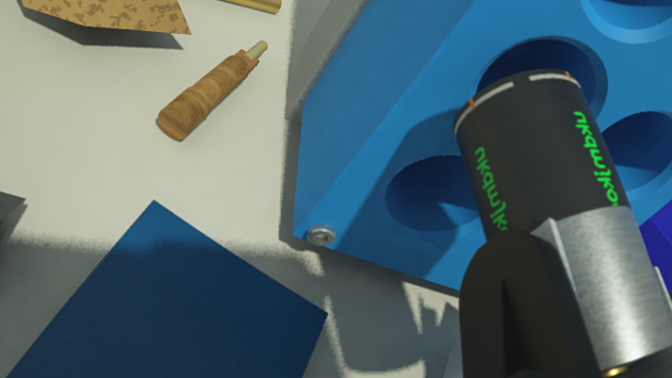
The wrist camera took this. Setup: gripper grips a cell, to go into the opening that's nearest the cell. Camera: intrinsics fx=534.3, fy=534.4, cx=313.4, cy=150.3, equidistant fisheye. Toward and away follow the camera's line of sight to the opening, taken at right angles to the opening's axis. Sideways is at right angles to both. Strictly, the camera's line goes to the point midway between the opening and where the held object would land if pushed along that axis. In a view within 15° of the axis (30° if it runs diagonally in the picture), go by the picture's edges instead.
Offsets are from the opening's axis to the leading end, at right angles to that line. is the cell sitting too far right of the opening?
no

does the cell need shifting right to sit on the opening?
yes

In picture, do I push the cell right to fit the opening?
Yes

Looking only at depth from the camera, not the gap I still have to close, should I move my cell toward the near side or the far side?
Toward the far side.

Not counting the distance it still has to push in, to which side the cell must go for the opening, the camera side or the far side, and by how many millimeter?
To the far side, 5.0 mm.

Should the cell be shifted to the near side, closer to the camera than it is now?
No

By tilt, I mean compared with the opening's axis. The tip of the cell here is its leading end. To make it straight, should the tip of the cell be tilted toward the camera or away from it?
The tip should be tilted 21° away from the camera.

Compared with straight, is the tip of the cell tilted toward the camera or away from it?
The tip is tilted 21° toward the camera.

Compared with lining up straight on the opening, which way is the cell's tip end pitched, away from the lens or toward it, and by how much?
Toward the lens, 21°
